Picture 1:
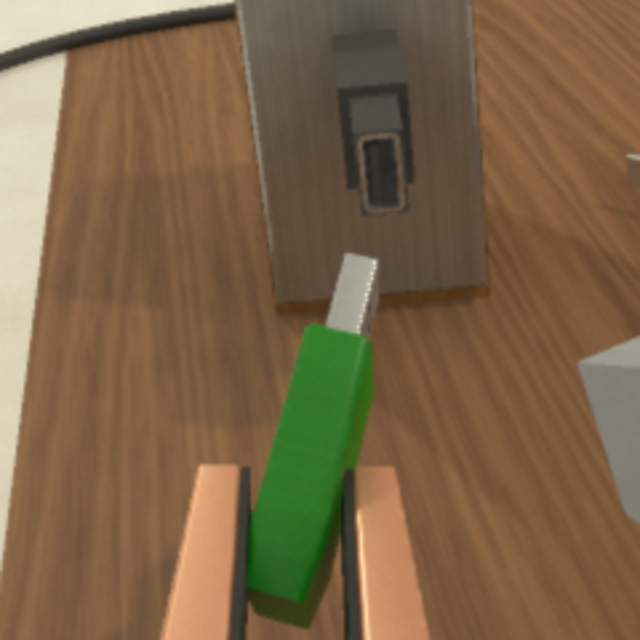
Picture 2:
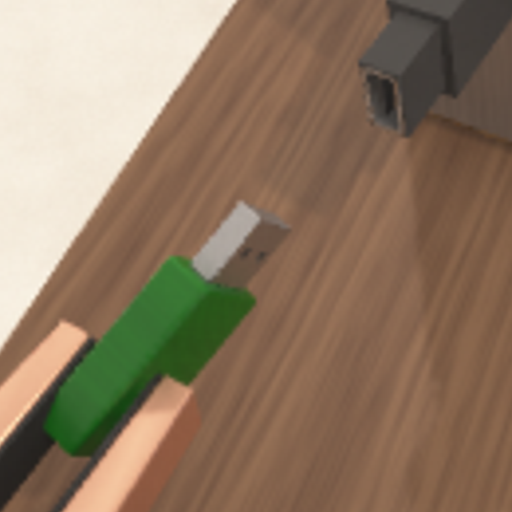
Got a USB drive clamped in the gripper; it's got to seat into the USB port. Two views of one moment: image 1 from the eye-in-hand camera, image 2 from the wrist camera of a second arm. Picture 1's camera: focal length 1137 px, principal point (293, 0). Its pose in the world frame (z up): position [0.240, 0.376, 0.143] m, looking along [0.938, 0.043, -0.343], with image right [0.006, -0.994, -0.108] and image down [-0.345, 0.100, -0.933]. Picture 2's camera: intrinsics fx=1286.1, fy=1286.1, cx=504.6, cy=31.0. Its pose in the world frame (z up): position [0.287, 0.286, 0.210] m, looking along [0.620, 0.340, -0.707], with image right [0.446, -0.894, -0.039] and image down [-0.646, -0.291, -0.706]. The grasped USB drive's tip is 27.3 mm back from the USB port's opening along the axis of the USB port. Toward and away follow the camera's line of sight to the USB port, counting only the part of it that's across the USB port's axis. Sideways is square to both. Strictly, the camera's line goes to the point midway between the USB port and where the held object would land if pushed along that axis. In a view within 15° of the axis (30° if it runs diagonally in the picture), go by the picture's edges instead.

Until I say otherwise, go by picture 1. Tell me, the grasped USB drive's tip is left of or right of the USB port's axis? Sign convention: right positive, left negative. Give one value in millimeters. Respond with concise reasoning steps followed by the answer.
Leading end at (363, 274), USB port at (381, 173)
Gap along the axis ≈ 27.3 mm
Pushed straight in, it lands at (354, 177)
Its miss has a component of 27.4 px left
Scale that way ≈ 6.25 px/mm
Offset = 27.4 / 6.25 = 4.4 mm
Answer: -4.4
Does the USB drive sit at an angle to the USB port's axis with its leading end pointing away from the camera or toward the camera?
Toward
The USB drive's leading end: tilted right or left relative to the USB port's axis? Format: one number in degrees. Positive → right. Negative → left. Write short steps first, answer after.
Leading end at (363, 274)
30 mm back along its center line: (306, 496)
If it were straight, that would be at (376, 426)
The difference has a component of 81.7 px left
At about 8.5 px/mm, that's 81.7 / 8.5 = 9.6 mm
Its rear end leans asin(9.6 / 30) = 19° that way, so its leading end points right
Answer: 19
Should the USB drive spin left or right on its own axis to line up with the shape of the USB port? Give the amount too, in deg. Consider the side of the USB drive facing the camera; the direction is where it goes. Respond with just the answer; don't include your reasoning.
Left, 6 degrees
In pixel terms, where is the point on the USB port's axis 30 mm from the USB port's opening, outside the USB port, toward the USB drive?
(396, 282)
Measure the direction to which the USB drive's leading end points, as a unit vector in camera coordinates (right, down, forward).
[0.27, -0.76, 0.60]
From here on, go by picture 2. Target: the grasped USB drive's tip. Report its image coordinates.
(267, 215)
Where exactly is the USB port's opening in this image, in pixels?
(383, 101)
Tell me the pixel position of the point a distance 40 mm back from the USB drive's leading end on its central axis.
(95, 424)
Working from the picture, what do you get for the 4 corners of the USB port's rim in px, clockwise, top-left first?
(365, 70), (392, 80), (400, 131), (374, 122)
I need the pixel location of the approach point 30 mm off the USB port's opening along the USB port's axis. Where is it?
(281, 238)
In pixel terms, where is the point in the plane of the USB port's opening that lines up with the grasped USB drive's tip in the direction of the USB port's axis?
(360, 94)
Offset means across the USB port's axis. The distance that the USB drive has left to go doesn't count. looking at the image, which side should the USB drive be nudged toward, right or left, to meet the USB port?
right
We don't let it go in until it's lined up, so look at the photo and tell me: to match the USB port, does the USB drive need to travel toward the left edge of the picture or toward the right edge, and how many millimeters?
Toward the right edge, 3.7 mm
